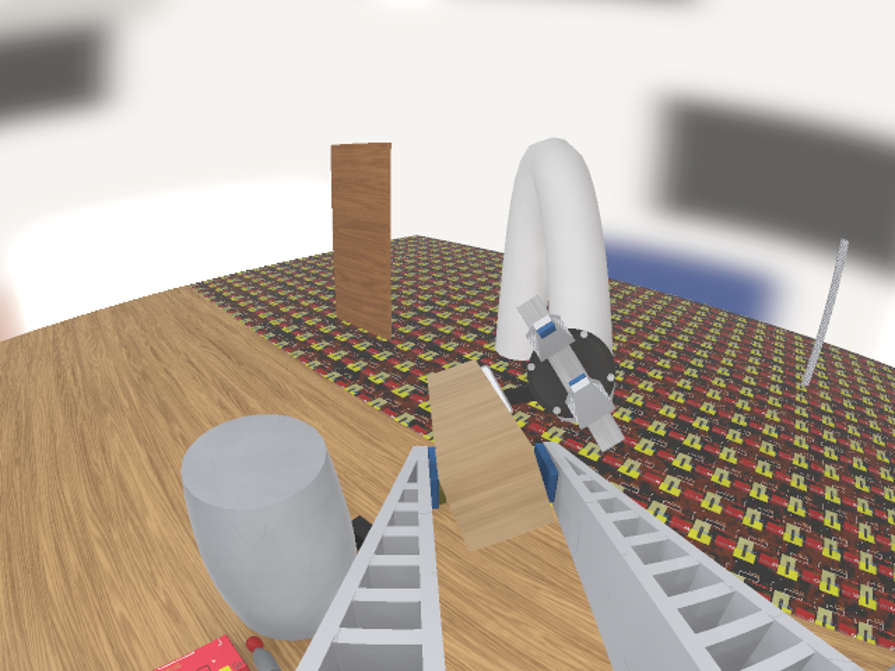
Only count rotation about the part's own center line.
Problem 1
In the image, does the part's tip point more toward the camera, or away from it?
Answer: Away
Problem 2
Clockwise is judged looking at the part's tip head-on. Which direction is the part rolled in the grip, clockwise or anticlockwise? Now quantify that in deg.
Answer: 20 degrees clockwise
